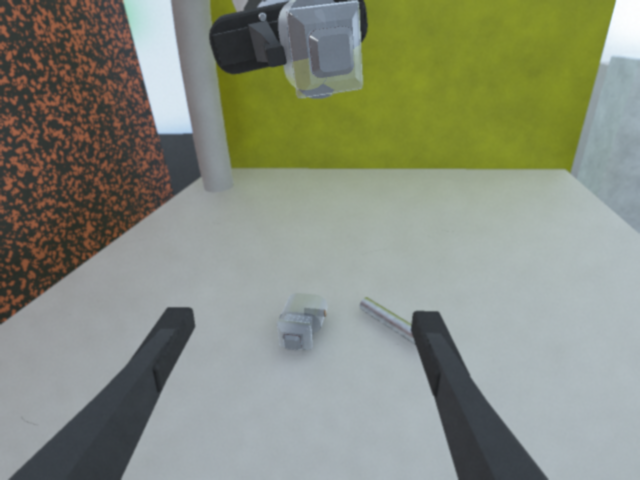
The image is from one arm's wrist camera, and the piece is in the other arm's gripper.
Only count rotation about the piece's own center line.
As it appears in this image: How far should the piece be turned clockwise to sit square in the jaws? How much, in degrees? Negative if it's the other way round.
-5
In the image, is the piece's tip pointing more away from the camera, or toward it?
Toward
